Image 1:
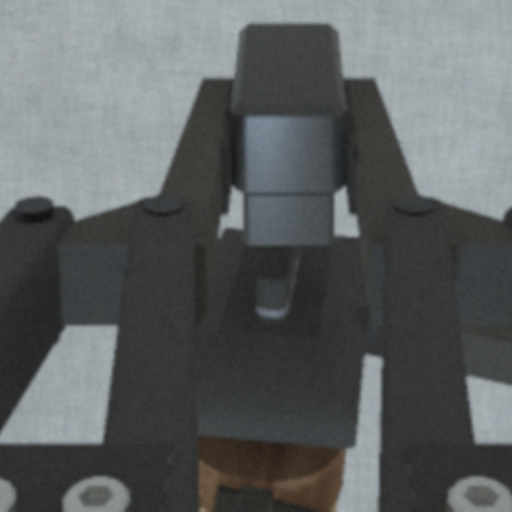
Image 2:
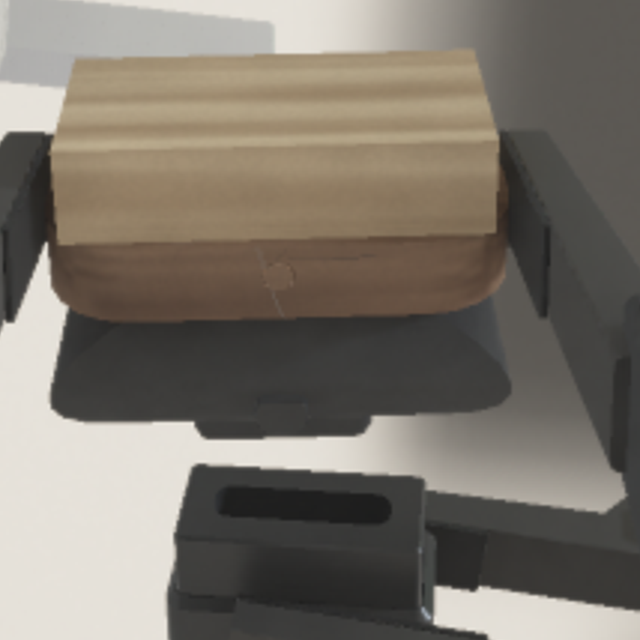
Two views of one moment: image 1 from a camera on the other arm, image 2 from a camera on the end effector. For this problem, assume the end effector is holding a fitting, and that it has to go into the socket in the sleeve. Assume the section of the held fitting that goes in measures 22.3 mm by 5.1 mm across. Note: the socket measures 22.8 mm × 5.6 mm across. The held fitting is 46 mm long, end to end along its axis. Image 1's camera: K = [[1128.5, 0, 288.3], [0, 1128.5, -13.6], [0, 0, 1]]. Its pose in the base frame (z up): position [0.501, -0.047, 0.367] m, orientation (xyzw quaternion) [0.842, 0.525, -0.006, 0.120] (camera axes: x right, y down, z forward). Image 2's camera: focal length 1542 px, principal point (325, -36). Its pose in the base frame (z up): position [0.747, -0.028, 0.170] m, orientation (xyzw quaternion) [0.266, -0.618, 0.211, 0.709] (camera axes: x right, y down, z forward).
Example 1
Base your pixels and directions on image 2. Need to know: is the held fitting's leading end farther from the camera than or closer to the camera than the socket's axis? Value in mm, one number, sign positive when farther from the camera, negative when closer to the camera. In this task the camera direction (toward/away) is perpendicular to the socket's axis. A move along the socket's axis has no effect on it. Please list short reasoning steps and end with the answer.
Image 2: tip at (283, 425), socket at (302, 505)
Image 1: tip at (279, 244), socket at (288, 193)
Let g be the gap along the axis, d the offset away from image 2's camera, and s the offset to the right in image 2
s ≈ -2.2 mm
In image 2 it looks 9.6 mm out along the axis: 0.74 g + 0.67 d = 9.6
In image 1 it looks -1.6 mm across the axis (right is positive): -0.99 d - 0.13 s = -1.6
Solving: g = 11.2 mm, d = 1.9 mm
Answer: 1.9
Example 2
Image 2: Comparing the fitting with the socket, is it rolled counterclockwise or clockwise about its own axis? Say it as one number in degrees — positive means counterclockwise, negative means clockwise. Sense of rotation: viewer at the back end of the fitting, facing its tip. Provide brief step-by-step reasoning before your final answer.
Across its tip, its midline runs from (199, 427) to (367, 422)
Matched to the socket, that would run from (200, 420) to (367, 430)
So it's rolled about 7° counterclockwise
Answer: 7
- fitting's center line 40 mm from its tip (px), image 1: (280, 432)
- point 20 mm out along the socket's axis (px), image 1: (288, 296)
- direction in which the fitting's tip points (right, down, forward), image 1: [0.00, -0.94, -0.35]
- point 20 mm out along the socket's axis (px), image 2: (299, 376)
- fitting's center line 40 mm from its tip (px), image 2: (276, 146)
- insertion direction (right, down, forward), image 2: [0.01, 0.92, 0.38]
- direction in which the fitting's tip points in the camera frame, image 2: [0.01, 0.92, 0.38]
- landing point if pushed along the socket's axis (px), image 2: (285, 495)
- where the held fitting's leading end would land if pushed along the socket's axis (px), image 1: (279, 186)
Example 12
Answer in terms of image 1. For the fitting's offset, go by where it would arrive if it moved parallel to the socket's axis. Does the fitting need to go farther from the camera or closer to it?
Closer to the camera, by 2.4 mm.
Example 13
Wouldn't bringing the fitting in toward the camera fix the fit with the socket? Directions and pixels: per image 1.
Yes
